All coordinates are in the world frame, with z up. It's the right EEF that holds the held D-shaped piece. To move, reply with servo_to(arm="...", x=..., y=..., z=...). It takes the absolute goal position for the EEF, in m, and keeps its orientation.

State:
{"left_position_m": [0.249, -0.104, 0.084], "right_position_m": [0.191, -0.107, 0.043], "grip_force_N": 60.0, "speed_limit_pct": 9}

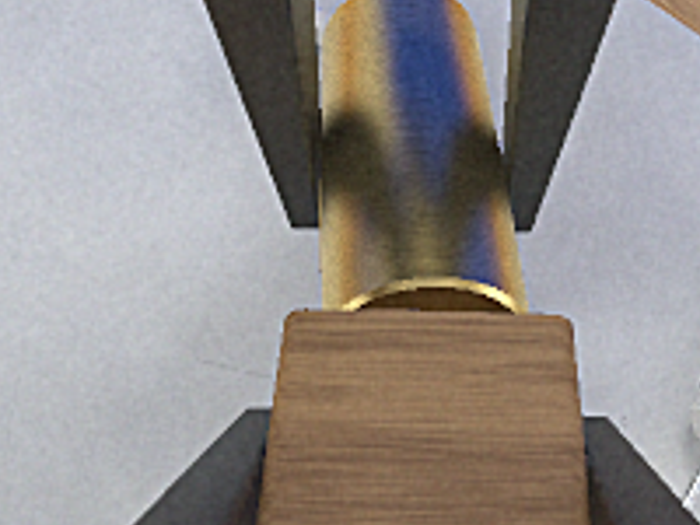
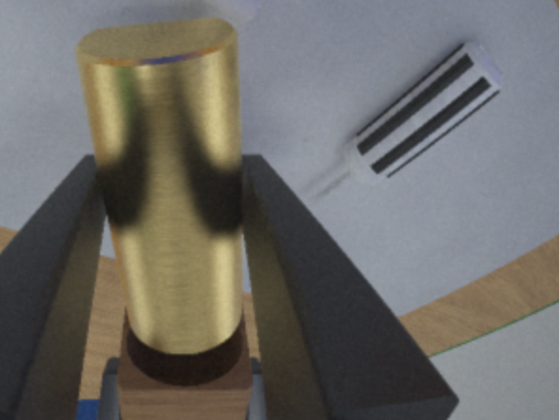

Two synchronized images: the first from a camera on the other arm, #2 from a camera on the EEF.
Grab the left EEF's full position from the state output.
[0.249, -0.104, 0.084]
